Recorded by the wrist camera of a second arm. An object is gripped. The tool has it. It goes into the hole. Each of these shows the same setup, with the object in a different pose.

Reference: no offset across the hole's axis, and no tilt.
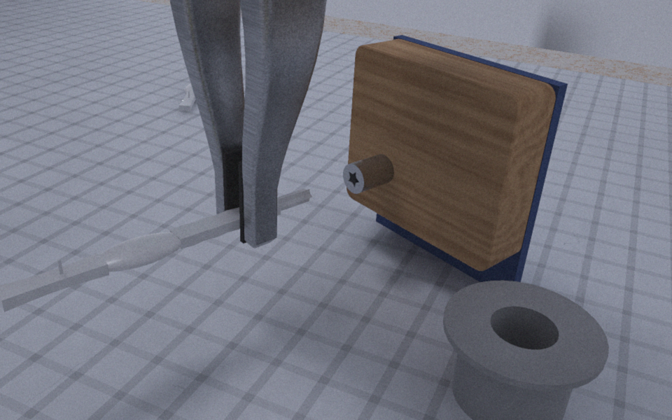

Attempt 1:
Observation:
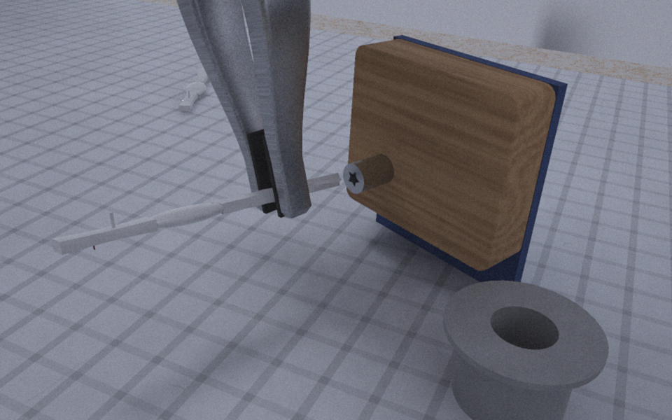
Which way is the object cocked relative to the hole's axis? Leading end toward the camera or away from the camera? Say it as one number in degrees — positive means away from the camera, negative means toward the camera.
+2
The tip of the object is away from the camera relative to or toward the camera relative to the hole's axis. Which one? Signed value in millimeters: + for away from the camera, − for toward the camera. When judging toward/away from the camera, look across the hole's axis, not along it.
+2.6

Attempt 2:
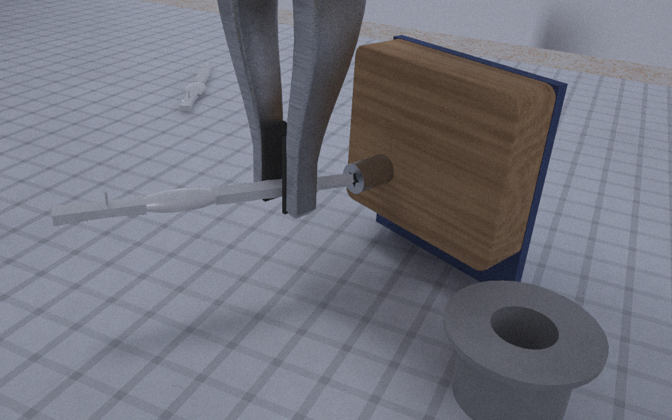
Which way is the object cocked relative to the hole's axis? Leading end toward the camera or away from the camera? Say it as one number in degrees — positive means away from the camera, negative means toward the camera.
-14
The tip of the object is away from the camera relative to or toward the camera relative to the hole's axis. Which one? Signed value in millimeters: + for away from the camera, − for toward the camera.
-1.4

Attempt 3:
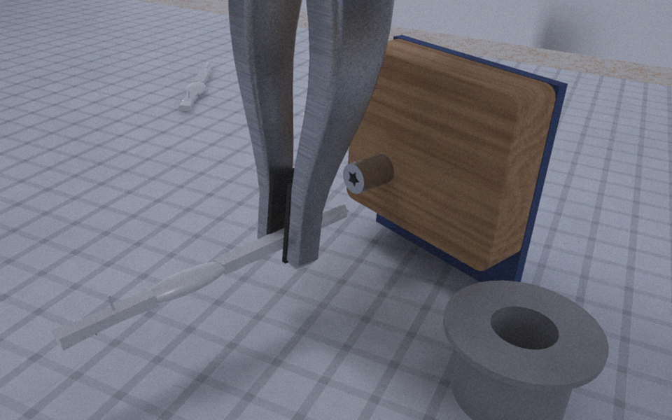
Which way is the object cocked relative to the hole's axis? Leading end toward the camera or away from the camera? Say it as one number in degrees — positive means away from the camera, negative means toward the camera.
-4
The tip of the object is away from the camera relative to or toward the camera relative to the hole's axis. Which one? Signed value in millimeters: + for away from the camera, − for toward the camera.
-4.1

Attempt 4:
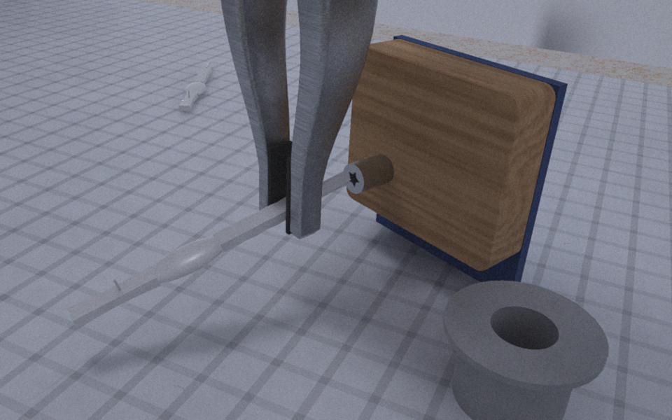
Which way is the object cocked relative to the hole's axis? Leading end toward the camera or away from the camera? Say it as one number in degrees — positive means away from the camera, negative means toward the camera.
-18
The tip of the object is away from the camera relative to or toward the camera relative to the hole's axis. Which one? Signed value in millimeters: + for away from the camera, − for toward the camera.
-5.6

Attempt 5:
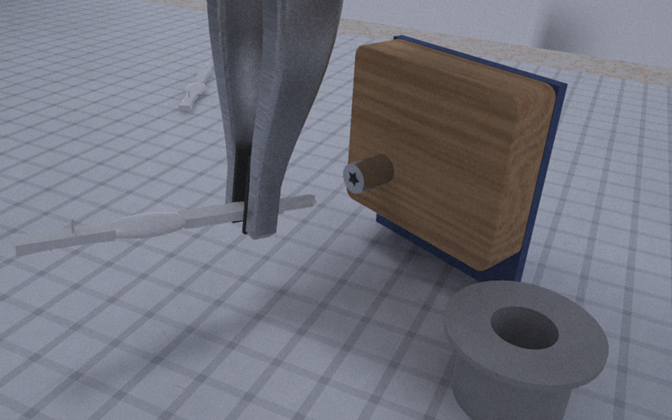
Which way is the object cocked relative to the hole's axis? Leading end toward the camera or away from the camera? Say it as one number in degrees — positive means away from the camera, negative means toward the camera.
-2
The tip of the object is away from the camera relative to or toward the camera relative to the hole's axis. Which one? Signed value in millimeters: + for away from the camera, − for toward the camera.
+9.9

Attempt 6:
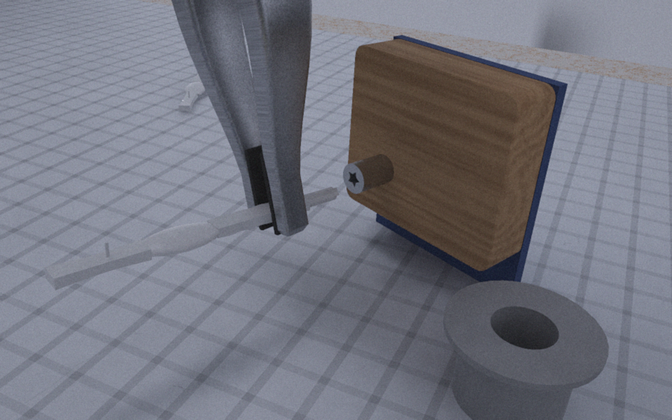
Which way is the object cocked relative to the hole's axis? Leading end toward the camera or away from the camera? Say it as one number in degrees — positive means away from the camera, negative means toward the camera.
+1
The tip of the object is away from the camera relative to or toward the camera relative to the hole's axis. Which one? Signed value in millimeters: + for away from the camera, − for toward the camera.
+1.5

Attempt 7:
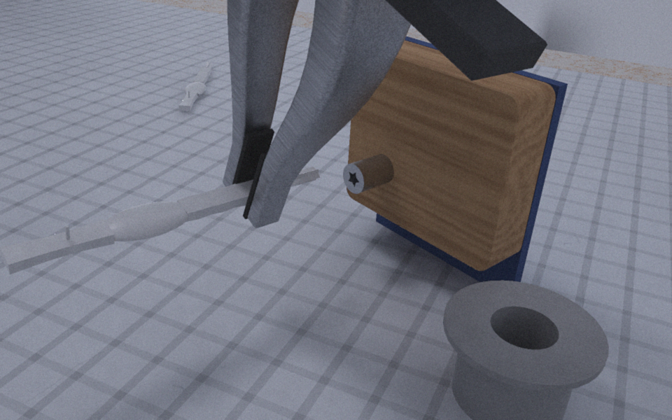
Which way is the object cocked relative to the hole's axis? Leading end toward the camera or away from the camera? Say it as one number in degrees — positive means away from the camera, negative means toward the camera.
-1
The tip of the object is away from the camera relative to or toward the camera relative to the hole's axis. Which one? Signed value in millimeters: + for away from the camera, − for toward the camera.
-2.7
